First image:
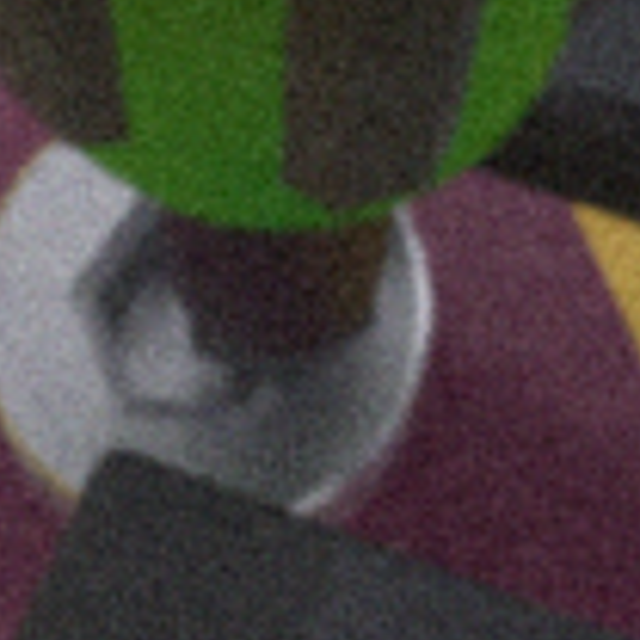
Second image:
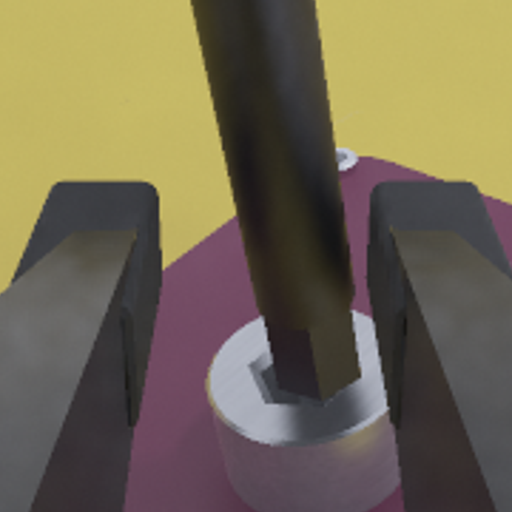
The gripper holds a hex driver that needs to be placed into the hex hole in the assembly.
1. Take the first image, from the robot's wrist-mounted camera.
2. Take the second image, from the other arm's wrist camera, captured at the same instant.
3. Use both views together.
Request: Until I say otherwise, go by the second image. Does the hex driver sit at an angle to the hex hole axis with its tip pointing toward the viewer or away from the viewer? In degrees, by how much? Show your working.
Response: If it were straight, the hex driver would be seen about 46° from end-on
It's seen about 45° from end-on
Its back end leans 46 - 45 = 1° toward the viewer, so its tip points away from the viewer
Answer: Away, 1°
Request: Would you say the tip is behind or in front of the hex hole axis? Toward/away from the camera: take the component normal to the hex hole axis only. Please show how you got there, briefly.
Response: Tip at (318, 370), hex hole at (304, 368)
Gap along the axis ≈ 2.3 mm
Pushed straight in, it lands at (321, 387)
Its miss has a component of 21.4 px toward the viewer
Scale that way ≈ 6.93 px/mm
Offset = 21.4 / 6.93 = 3.1 mm
Answer: In front
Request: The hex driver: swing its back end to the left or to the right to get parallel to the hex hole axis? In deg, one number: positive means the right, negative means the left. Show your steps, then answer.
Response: Tip at (318, 370)
30 mm back along its center line: (272, 111)
If it were straight, that would be at (277, 107)
The difference has a component of 5.7 px to the left
At about 12.26 px/mm, that's 5.7 / 12.26 = 0.5 mm
Its back end leans asin(0.5 / 30) = 1° that way, so its tip points to the right
Answer: 1
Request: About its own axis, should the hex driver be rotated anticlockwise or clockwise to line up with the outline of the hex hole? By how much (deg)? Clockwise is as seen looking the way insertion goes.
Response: Anticlockwise, 16°
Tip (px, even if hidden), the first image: (275, 288)
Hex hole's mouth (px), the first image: (200, 304)
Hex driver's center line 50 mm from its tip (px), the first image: (280, 34)
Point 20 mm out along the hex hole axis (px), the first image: (188, 213)
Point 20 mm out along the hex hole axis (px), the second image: (278, 210)
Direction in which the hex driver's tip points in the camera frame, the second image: [0.15, 0.76, 0.63]
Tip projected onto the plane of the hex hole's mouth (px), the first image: (275, 298)
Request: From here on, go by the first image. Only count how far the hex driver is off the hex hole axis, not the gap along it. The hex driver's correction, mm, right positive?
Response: -3.4 mm
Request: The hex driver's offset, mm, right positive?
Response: 3.4 mm
